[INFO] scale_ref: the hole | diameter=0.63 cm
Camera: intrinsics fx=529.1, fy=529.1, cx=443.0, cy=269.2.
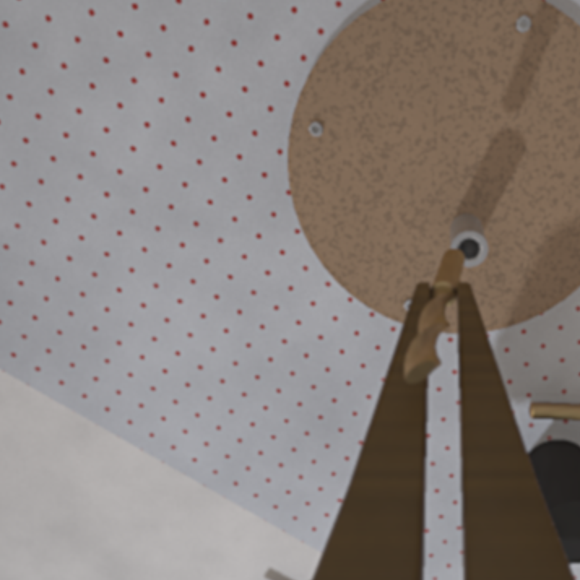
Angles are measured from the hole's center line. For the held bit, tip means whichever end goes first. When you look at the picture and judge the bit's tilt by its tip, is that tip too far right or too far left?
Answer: The tip is too far right.
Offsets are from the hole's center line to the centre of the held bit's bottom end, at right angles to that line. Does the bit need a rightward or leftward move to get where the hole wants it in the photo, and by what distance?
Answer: Rightward, 4.5 mm
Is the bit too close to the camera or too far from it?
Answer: Too close
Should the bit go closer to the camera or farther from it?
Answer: Farther
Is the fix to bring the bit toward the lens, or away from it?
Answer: Away from the lens, 0.8 mm.
